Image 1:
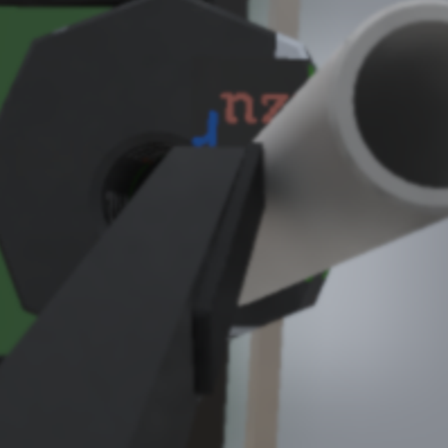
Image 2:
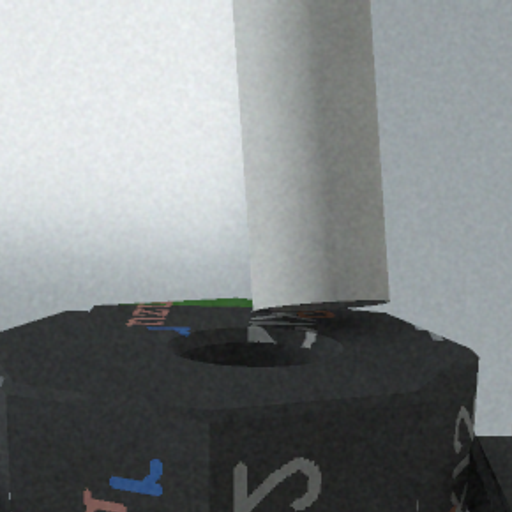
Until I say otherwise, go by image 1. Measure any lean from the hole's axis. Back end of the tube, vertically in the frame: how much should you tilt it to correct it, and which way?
5.0°, down

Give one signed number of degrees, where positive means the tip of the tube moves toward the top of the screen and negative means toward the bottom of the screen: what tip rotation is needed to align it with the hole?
5.0

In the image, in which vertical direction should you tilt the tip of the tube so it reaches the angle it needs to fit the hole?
Up

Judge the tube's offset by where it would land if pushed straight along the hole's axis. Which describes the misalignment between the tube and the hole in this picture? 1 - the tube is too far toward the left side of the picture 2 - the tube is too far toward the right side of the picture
2

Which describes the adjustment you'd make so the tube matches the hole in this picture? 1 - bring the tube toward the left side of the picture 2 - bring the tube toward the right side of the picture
1

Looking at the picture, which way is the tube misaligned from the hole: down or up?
Down

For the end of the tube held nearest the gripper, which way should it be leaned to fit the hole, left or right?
left

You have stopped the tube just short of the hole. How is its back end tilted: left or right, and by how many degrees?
Right, 14.6°

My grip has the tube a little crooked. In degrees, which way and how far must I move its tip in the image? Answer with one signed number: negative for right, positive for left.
-14.6°
